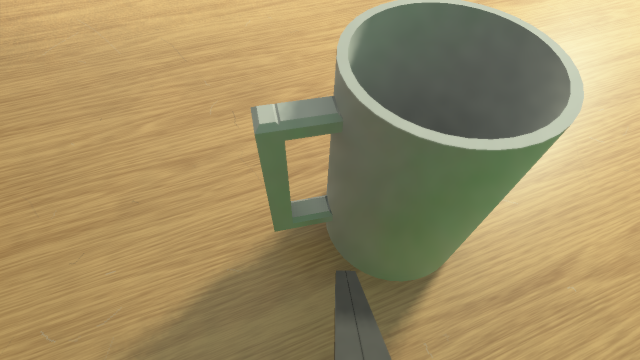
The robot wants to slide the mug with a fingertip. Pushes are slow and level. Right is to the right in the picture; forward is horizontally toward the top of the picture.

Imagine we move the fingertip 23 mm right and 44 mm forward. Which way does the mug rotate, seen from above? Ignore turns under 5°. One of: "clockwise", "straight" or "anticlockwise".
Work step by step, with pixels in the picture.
The push goes from (344, 277) to (395, 175).
In the picture, it goes mostly up.
The center of mass is at (396, 171). Projected to the push's height, it's at (398, 165).
The push's line passes through the center of mass.
Pushing up, through the center of mass, slides it with almost no turn.
Answer: straight
